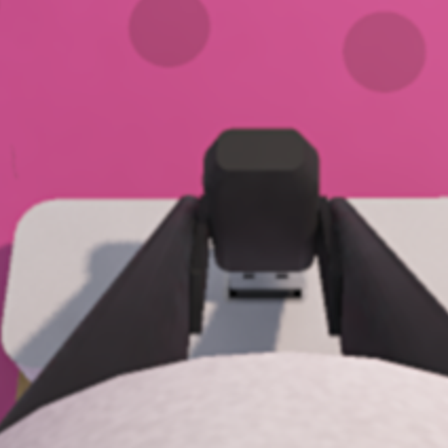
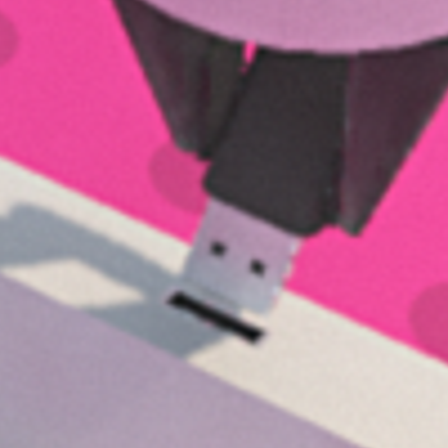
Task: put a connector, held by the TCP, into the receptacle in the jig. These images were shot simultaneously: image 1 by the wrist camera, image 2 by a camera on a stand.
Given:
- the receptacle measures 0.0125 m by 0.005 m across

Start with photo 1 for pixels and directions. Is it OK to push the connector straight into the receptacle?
Yes. It's lined up and straight, so push it straight in.
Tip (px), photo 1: (266, 276)
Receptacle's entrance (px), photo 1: (265, 285)
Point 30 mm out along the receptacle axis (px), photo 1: (260, 208)
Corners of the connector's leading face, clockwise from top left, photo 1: (230, 263), (302, 263), (302, 289), (229, 289)
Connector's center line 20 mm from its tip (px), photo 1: (263, 226)
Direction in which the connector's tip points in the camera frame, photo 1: [0.03, 0.49, 0.87]
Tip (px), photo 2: (227, 292)
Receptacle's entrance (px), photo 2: (215, 317)
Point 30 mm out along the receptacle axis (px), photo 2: (303, 101)
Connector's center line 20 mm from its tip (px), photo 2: (286, 149)
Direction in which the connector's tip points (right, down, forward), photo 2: [-0.24, 0.80, 0.55]
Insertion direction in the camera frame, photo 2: [-0.24, 0.80, 0.55]
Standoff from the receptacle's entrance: 3.7 mm
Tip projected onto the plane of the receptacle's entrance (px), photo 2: (217, 317)
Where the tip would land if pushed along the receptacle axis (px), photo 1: (266, 284)
